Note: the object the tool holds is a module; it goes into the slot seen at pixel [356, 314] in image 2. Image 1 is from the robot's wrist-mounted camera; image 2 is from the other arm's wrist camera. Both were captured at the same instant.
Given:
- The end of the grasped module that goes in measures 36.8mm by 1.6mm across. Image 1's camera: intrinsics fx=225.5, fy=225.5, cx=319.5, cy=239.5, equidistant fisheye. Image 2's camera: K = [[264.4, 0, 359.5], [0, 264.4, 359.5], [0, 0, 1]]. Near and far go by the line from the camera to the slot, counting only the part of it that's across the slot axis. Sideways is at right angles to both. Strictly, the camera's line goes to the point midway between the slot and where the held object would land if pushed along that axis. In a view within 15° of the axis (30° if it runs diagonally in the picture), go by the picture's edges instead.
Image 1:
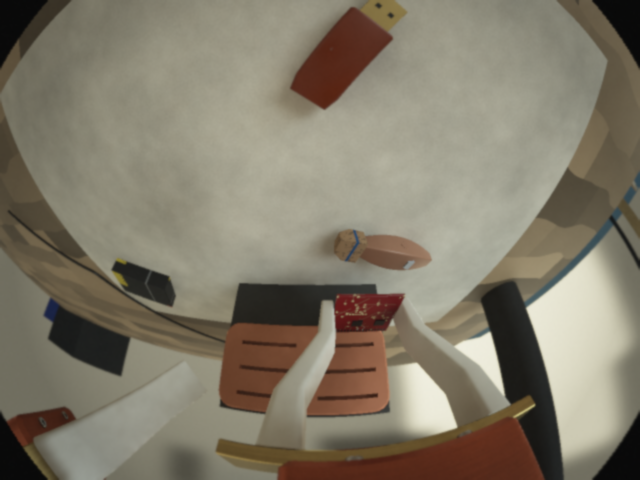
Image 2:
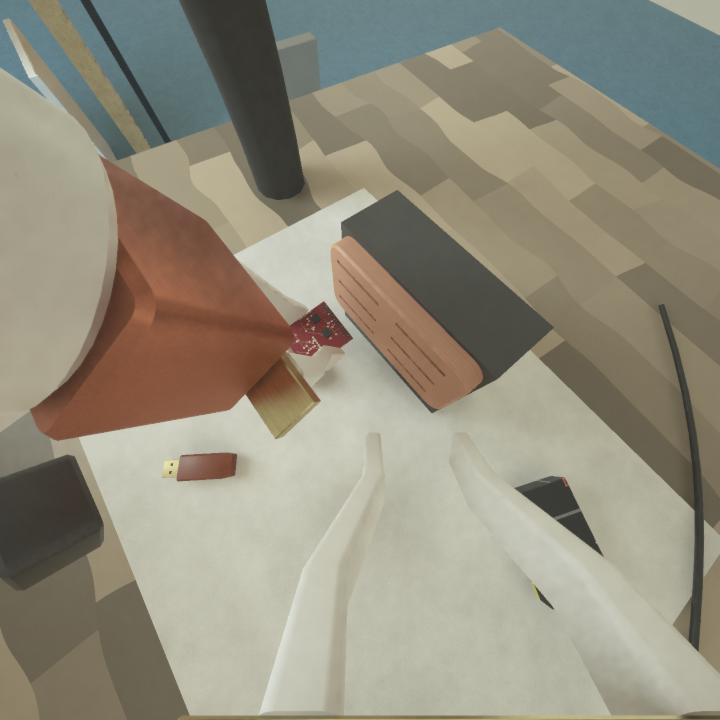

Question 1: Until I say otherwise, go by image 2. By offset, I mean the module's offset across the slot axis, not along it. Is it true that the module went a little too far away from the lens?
Yes

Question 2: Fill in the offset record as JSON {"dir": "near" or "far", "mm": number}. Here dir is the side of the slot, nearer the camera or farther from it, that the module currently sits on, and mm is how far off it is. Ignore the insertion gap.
{"dir": "far", "mm": 9.4}

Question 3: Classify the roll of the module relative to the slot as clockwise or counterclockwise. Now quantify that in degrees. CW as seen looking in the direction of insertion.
0 deg

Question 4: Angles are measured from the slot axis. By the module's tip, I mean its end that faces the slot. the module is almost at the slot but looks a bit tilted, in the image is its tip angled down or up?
its tip is angled up.

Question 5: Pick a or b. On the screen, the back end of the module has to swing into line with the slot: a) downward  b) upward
b

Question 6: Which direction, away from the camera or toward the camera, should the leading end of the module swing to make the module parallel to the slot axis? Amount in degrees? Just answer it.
Away, 10 deg

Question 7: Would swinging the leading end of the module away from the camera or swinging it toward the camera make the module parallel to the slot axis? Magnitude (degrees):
Away, 10 deg
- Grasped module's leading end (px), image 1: [358, 331]
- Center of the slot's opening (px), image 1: [346, 345]
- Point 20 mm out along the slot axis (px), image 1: [349, 337]
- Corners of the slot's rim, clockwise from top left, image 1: [317, 343], [373, 342], [373, 345], [317, 347]
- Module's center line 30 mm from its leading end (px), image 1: [368, 305]
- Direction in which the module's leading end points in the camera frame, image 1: [-0.04, 0.77, 0.64]
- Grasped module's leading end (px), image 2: [338, 319]
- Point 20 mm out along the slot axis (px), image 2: [333, 329]
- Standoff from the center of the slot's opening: 10.3 mm
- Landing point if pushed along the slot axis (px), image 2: [349, 311]
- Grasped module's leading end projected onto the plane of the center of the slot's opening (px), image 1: [356, 335]
